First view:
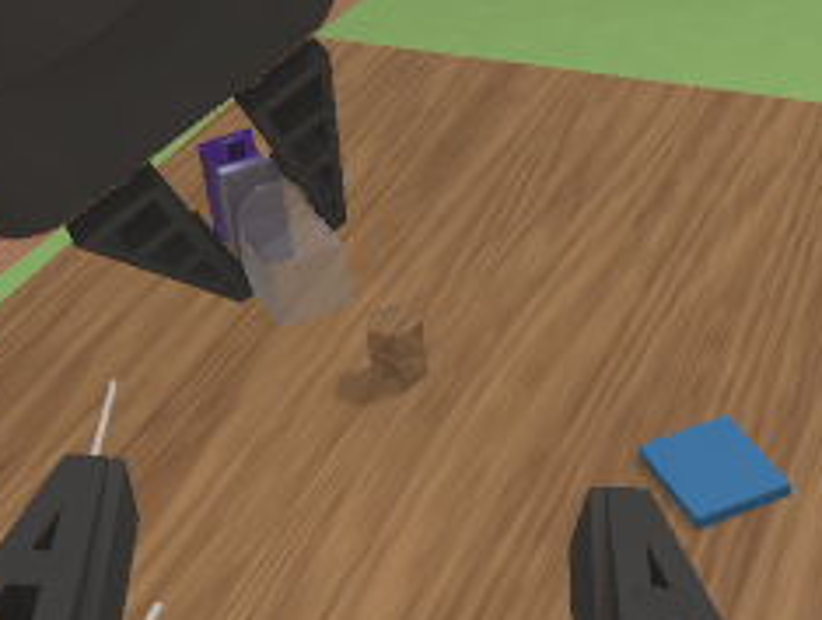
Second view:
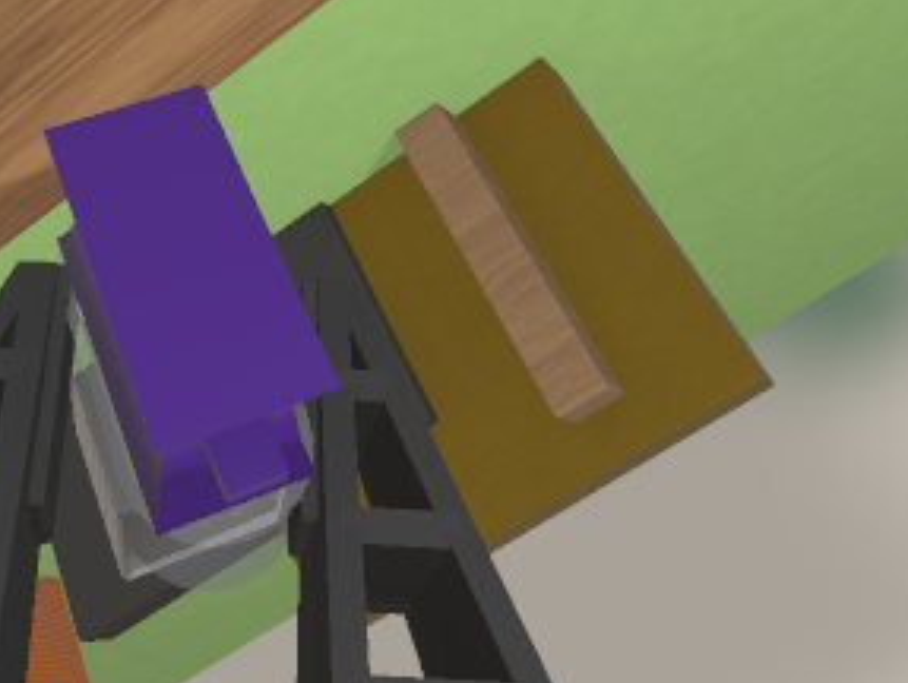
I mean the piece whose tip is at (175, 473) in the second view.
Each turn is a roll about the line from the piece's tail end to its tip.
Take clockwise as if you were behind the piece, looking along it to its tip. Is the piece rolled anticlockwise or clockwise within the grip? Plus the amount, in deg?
23 degrees anticlockwise
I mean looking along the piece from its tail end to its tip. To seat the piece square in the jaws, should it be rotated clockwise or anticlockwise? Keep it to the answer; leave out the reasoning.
clockwise
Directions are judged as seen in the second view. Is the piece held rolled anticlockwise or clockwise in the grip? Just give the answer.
anticlockwise
